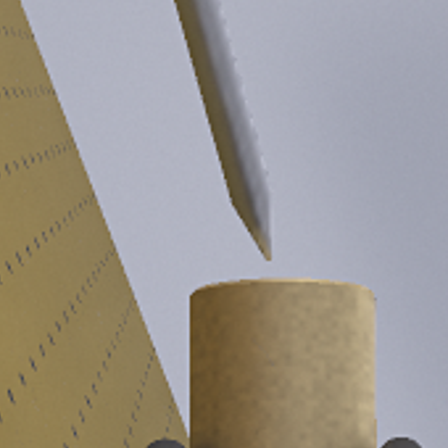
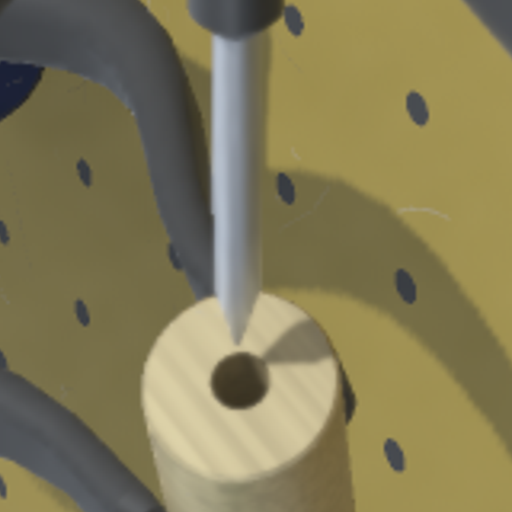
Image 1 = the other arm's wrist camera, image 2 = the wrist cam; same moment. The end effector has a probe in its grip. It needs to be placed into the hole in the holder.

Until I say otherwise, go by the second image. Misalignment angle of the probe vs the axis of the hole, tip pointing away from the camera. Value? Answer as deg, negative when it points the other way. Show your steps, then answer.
If it were straight, the probe would be seen about 29° from end-on
It's seen about 48° from end-on
Its rear end leans 48 - 29 = 19° further from the camera, so its tip points nearer to the camera
=> -19
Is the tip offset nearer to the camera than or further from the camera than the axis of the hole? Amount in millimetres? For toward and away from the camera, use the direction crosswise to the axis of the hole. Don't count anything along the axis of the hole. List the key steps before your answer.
The second image: tip at (237, 343), hole at (240, 380)
The first image: tip at (269, 260), hole at (282, 292)
Let g be the gap along the axis, d the offset away from the second image's camera, and s the offset to the right in the second image
s ≈ 0.3 mm
In the second image it looks 3.1 mm out along the axis: 0.47 g + 0.88 d = 3.1
In the first image it looks 3.1 mm out along the axis: 0.99 g + 0.14 d - 0.07 s = 3.1
Solving: g = 2.9 mm, d = 2.0 mm
=> 2.0 mm further
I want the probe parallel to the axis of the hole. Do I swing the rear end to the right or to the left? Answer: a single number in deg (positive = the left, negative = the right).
+7
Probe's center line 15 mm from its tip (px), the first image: (226, 108)
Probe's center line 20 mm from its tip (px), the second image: (236, 158)
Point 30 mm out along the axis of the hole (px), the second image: (208, 195)
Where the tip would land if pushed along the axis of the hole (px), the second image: (240, 359)
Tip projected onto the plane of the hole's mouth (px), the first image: (269, 289)
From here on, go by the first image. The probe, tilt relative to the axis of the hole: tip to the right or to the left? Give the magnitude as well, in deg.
15 degrees right
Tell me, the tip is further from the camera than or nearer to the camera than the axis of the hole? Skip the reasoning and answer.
Nearer
